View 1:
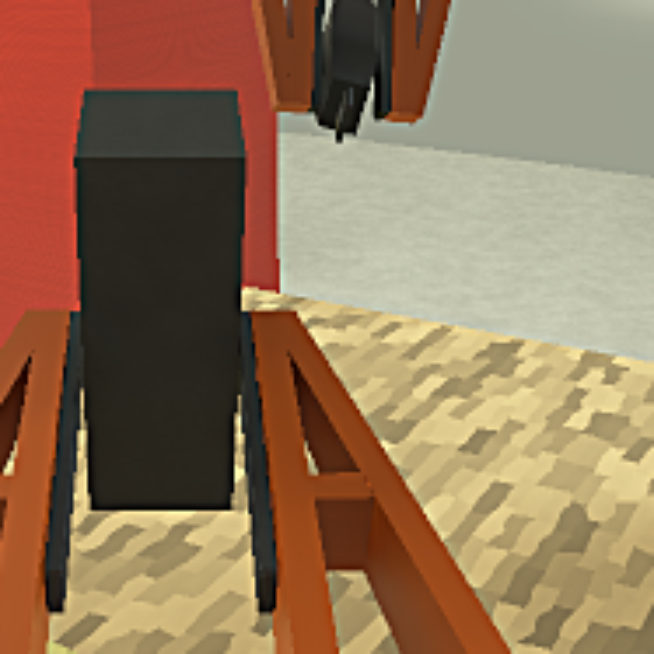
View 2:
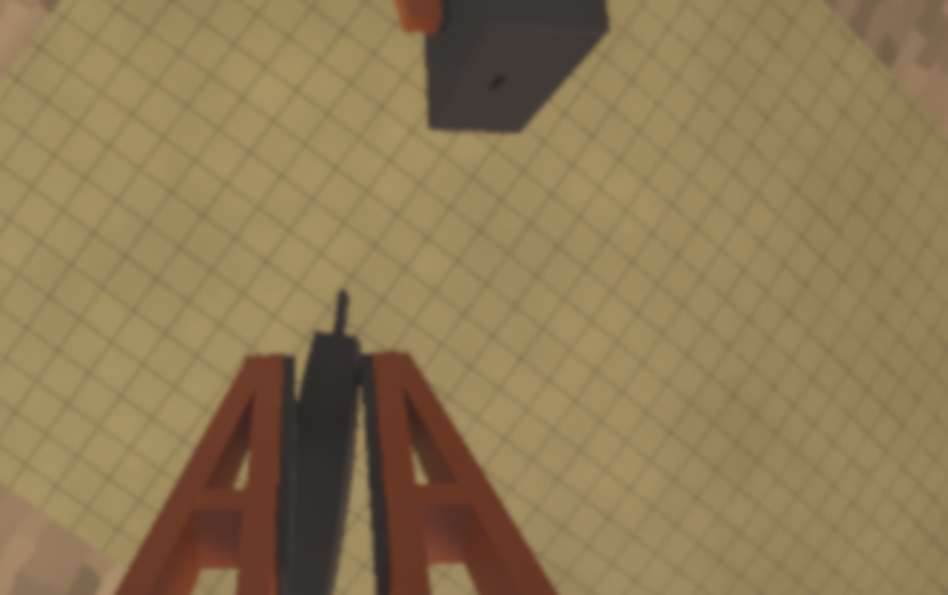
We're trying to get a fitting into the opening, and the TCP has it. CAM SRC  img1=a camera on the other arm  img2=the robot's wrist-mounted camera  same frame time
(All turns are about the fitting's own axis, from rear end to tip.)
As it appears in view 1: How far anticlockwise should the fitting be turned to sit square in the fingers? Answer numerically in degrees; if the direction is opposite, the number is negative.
7

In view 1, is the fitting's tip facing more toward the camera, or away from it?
Toward
